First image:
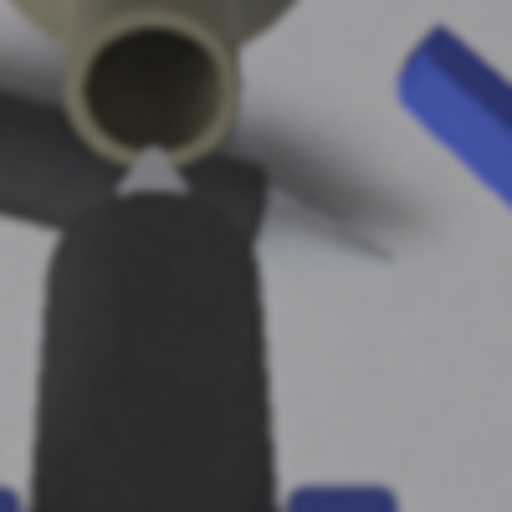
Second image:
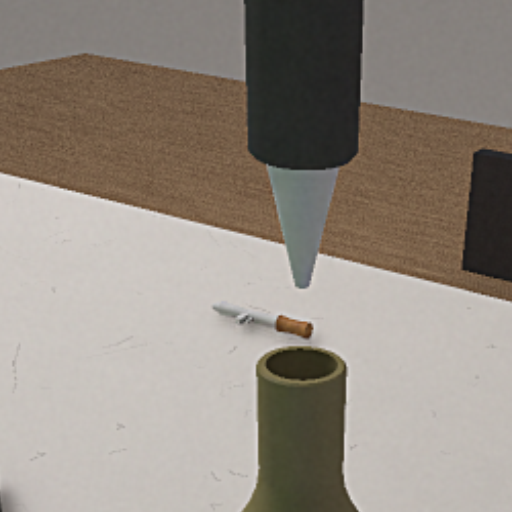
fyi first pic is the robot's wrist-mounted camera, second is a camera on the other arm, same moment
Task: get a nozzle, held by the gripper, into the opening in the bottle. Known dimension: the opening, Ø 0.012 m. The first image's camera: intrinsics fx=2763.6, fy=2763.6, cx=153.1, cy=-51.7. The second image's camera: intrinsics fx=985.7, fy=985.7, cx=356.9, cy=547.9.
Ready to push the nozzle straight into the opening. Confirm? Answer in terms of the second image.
Yes. It's lined up and straight, so slide it straight in.
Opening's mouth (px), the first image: x=153, y=90
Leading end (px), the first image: x=153, y=161
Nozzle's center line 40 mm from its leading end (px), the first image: x=153, y=430
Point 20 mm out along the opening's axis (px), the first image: x=153, y=199
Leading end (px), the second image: x=302, y=285
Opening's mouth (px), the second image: x=301, y=364
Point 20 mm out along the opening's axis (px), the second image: x=302, y=244
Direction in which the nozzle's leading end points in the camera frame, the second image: [-0.04, 0.81, 0.59]
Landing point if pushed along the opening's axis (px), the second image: x=301, y=364
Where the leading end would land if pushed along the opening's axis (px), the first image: x=153, y=90
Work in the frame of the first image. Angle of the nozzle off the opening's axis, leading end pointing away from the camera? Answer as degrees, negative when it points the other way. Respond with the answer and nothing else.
0
